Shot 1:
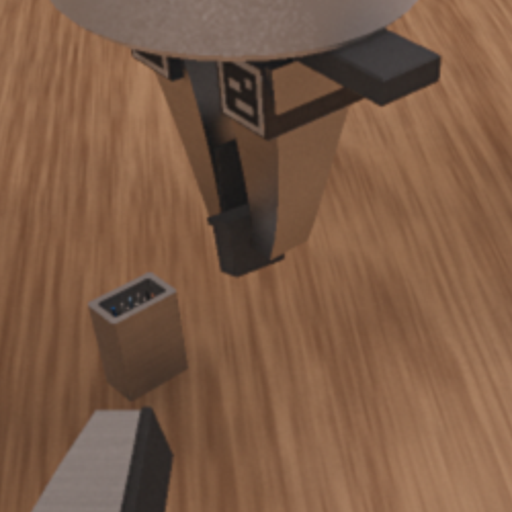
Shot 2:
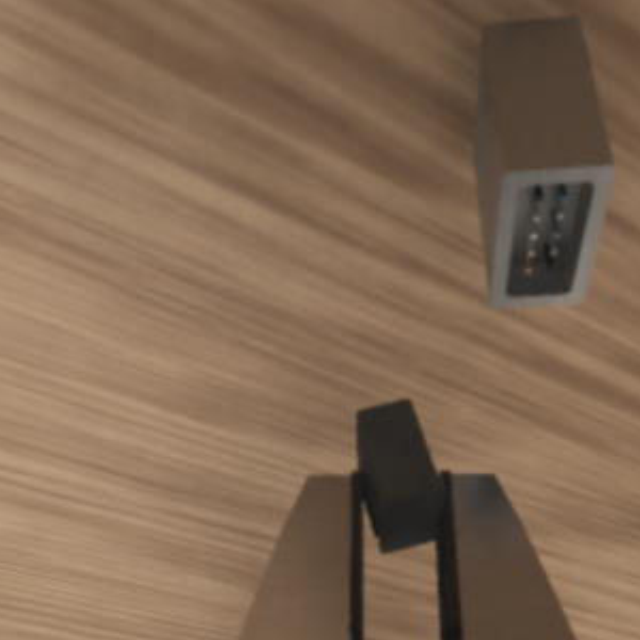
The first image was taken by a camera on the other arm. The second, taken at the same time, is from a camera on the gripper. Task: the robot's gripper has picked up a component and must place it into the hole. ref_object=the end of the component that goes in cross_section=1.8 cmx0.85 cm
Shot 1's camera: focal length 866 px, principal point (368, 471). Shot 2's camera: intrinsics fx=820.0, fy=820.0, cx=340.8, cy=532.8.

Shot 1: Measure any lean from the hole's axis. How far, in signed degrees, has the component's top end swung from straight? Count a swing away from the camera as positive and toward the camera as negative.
+16°
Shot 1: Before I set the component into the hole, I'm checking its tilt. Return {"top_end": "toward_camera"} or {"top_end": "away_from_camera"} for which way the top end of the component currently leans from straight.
{"top_end": "away_from_camera"}
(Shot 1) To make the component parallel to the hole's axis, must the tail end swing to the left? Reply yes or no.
No
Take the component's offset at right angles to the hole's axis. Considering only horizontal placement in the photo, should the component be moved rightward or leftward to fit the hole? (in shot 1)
It should be moved leftward.
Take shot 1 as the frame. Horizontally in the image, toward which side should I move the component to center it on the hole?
The left.
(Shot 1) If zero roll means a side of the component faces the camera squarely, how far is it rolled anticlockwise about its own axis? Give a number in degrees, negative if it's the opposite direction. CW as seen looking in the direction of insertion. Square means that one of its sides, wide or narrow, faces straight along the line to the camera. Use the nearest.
34
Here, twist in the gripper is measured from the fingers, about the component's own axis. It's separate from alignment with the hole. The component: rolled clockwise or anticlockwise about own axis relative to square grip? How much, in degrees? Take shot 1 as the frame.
Clockwise, 1 degree
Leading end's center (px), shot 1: (253, 265)
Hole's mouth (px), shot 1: (132, 297)
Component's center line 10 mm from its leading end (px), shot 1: (247, 231)
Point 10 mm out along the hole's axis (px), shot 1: (126, 268)
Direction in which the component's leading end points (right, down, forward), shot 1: [0.08, 0.83, 0.56]
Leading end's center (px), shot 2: (382, 433)
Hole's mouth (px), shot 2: (546, 244)
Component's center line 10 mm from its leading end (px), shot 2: (400, 488)
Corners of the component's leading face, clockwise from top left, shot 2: (355, 409), (411, 395), (405, 454), (356, 467)
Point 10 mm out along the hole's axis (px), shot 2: (556, 300)
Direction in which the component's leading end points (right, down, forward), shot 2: [-0.26, -0.88, 0.39]
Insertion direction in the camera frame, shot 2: [0.00, -0.88, 0.48]
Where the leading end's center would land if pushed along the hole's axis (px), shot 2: (380, 385)
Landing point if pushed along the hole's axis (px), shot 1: (254, 292)
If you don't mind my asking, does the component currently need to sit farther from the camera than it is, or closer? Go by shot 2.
closer
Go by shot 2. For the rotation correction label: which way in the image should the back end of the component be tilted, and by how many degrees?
Left, 14°
